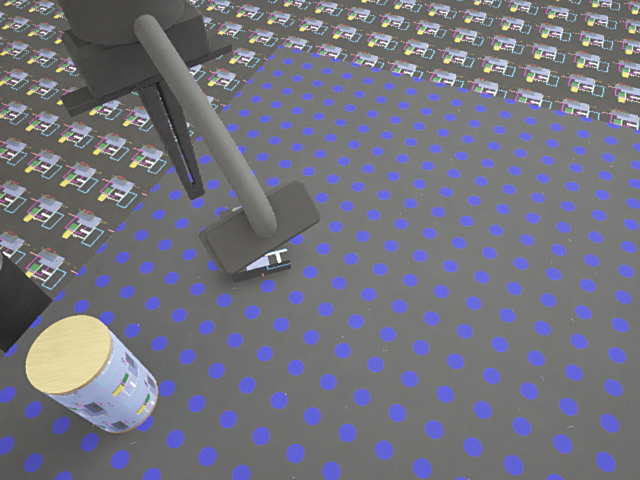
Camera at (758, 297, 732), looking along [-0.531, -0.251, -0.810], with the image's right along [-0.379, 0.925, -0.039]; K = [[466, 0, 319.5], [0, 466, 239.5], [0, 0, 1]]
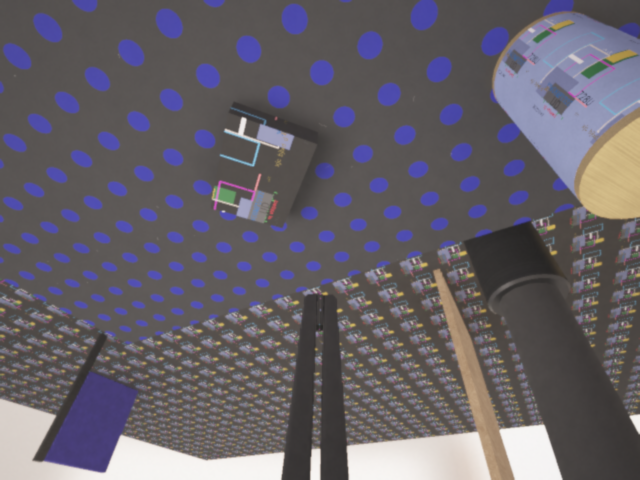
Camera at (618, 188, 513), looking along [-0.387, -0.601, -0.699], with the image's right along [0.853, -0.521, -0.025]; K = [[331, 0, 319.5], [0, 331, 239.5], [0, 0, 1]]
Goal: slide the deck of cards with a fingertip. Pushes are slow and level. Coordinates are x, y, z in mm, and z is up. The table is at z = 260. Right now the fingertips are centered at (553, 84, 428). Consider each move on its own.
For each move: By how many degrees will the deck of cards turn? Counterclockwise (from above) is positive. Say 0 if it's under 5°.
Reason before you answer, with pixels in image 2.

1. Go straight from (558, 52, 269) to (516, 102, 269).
Center of mass: (261, 172)
Path: (350, 155) to (274, 130)
Looking along the push, its line passes 42 mm right of the center of mass.
Pushing on the right turns it counterclockwise.
Answer: 30

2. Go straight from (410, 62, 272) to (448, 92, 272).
Center of mass: (261, 172)
Path: (211, 216) to (218, 178)
Looking along the push, its line passes 33 mm left of the center of mass.
Pushing on the left turns it clockwise.
Answer: -19

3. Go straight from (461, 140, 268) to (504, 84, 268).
Center of mass: (261, 172)
Path: (189, 125) to (276, 154)
Looking along the push, its line passes 21 mm left of the center of mass.
Pushing on the left turns it clockwise.
Answer: -37

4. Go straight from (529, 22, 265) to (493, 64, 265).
Center of mass: (261, 172)
Path: (337, 191) to (279, 174)
The line of the push goes through the center of mass.
That leaves almost no lever to turn it.
Answer: 0

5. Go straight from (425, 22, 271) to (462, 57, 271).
Center of mass: (261, 172)
Path: (250, 235) to (257, 198)
Looking along the push, its line passes 1 mm right of the center of mass.
That leaves almost no lever to turn it.
Answer: 0

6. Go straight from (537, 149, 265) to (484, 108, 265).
Center of mass: (261, 172)
Path: (257, 58) to (238, 141)
Looking along the push, its line passes 24 mm right of the center of mass.
Pushing on the right turns it counterclockwise.
Answer: 19
